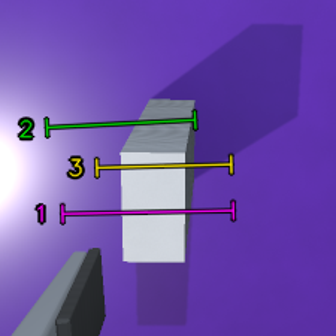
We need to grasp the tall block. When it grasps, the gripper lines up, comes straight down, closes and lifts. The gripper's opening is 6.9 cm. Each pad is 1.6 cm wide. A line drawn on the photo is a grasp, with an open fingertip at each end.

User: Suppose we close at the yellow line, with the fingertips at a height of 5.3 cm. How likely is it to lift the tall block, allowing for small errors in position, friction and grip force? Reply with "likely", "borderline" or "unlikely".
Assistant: likely
